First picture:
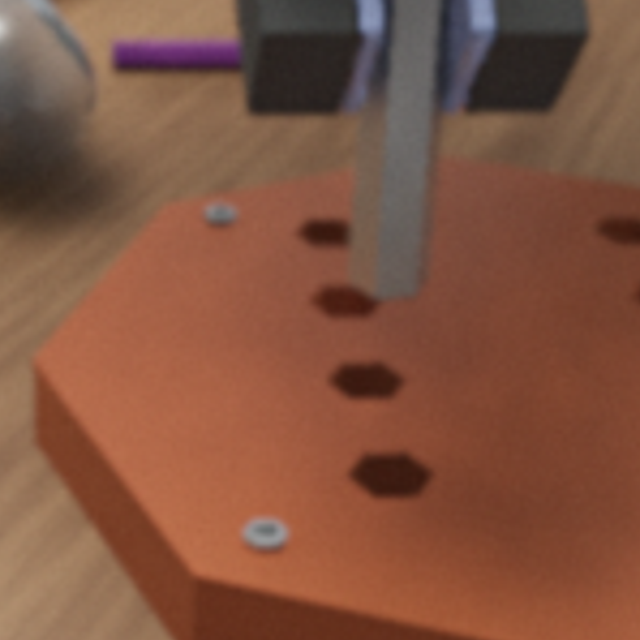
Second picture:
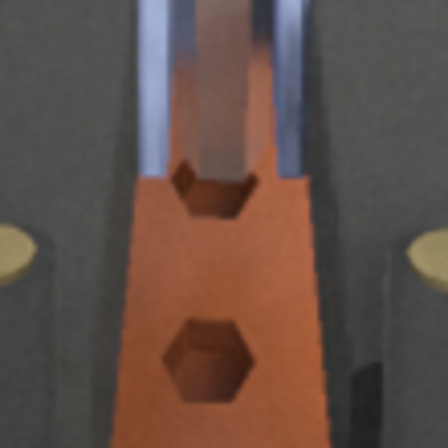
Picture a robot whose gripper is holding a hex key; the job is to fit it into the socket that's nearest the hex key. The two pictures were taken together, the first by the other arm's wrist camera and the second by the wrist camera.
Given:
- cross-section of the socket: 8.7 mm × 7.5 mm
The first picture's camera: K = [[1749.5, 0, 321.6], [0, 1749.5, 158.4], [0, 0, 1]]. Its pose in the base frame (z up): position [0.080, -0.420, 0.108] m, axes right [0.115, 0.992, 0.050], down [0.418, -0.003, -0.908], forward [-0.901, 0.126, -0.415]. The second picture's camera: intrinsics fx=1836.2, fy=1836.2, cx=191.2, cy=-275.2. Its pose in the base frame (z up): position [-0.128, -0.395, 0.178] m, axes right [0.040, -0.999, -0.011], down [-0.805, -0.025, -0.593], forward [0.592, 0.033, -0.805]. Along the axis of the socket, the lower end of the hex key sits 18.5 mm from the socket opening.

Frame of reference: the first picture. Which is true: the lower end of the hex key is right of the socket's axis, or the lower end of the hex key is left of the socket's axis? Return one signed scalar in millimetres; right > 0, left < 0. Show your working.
Tip at (388, 284), socket at (390, 474)
Gap along the axis ≈ 18.5 mm
Pushed straight in, it lands at (375, 449)
Its miss has a component of 16.6 px left
Scale that way ≈ 10.24 px/mm
Offset = 16.6 / 10.24 = 1.6 mm
Answer: -1.6
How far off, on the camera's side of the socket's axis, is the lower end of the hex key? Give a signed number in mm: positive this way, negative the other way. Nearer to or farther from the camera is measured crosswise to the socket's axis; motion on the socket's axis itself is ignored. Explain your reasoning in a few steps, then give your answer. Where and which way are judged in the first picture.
The first picture: tip at (388, 284), socket at (390, 474)
The second picture: tip at (222, 145), socket at (214, 180)
Let g be the gap along the axis, d the offset away from the first picture's camera, and s the offset to the right in the first picture
s ≈ -1.6 mm
In the first picture it looks 17.6 mm out along the axis: 0.82 g + 0.57 d = 17.6
In the second picture it looks 3.0 mm out along the axis: 0.38 g - 0.9 d + 0.21 s = 3.0
Solving: g = 18.6 mm, d = 4.1 mm
Answer: -4.1
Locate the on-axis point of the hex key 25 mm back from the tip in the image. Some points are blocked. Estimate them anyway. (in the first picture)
(406, 36)
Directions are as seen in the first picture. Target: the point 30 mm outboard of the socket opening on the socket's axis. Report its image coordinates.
(412, 195)
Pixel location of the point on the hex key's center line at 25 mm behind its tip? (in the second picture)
(223, 9)
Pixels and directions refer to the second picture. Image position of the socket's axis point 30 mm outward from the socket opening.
(214, 38)
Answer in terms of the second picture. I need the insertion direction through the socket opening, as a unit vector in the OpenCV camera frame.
[0.01, 0.59, 0.81]
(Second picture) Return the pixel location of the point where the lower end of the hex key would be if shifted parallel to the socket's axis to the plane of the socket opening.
(221, 225)
